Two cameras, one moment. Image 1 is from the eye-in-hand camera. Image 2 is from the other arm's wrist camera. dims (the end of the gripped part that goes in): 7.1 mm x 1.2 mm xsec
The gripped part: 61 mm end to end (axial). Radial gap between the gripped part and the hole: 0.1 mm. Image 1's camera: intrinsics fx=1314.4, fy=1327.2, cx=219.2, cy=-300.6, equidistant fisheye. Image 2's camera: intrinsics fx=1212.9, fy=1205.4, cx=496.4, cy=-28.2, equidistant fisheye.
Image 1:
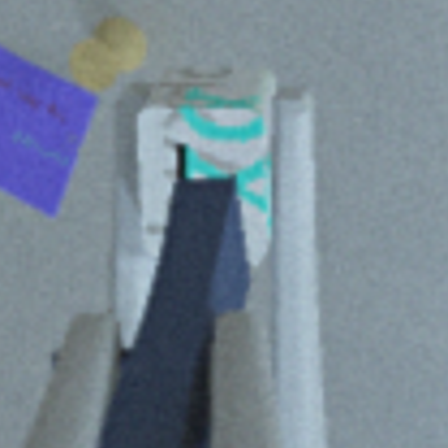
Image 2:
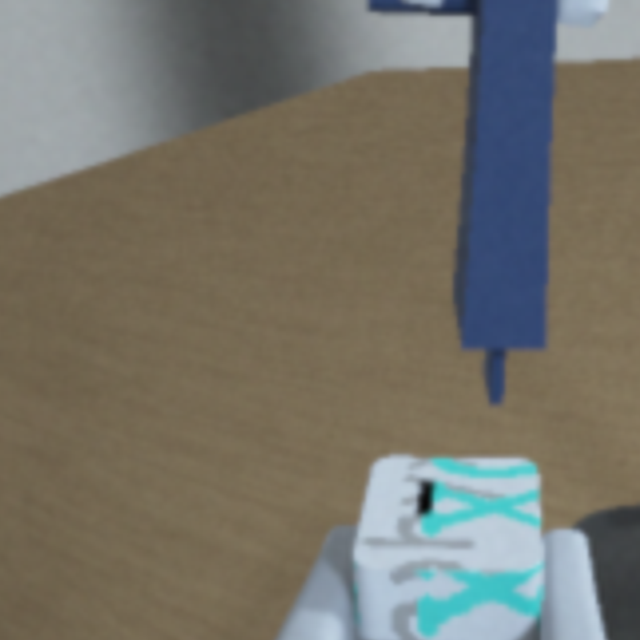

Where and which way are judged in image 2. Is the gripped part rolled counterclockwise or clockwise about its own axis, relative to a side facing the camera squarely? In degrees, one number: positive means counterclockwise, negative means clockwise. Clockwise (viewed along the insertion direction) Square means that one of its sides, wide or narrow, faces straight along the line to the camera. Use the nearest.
+6
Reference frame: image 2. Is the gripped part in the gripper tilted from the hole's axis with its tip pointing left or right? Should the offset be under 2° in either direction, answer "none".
Left
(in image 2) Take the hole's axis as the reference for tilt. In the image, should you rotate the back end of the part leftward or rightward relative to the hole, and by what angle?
Leftward, 3°
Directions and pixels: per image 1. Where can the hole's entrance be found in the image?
(182, 169)
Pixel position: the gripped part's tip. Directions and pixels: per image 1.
(218, 205)
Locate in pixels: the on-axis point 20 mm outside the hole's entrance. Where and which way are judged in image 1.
(152, 237)
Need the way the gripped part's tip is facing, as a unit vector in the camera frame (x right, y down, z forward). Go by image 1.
[0.09, -0.05, 0.99]
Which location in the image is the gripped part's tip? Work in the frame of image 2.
(492, 389)
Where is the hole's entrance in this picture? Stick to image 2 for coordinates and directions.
(425, 497)
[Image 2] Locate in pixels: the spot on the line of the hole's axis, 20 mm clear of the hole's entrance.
(422, 300)
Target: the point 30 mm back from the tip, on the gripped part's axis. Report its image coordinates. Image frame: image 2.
(509, 65)
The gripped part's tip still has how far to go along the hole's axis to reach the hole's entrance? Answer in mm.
11.3 mm
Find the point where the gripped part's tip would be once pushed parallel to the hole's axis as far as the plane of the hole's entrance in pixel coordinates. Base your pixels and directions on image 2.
(492, 496)
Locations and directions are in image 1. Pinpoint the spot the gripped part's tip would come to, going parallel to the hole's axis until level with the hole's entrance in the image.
(231, 169)
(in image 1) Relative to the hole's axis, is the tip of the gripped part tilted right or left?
Left
